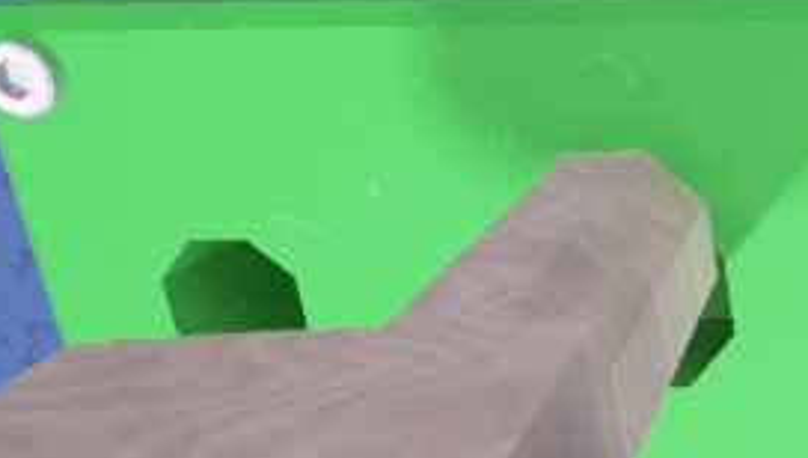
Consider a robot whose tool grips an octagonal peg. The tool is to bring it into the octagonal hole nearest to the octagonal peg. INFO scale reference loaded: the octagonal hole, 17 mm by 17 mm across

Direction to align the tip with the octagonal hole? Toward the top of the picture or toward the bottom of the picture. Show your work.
Tip at (620, 241), octagonal hole at (635, 298)
Gap along the axis ≈ 2.5 mm
Pushed straight in, it lands at (629, 235)
Its miss has a component of 64.0 px toward the top of the picture
Scale that way ≈ 11.24 px/mm
Offset = 64.0 / 11.24 = 5.7 mm
=> Down

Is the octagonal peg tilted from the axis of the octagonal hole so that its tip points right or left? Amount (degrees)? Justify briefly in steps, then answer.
Tip at (620, 241)
50 mm back along its center line: (492, 424)
If it were straight, that would be at (375, 433)
The difference has a component of 115.1 px right
At about 16.38 px/mm, that's 115.1 / 16.38 = 7.0 mm
Its rear end leans asin(7.0 / 50) = 8° that way, so its tip points left
=> 8 degrees left

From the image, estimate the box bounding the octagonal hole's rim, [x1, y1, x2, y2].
[535, 202, 733, 389]

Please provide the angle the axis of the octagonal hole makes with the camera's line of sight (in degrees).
23

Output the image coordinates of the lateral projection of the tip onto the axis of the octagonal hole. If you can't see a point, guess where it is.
(626, 305)
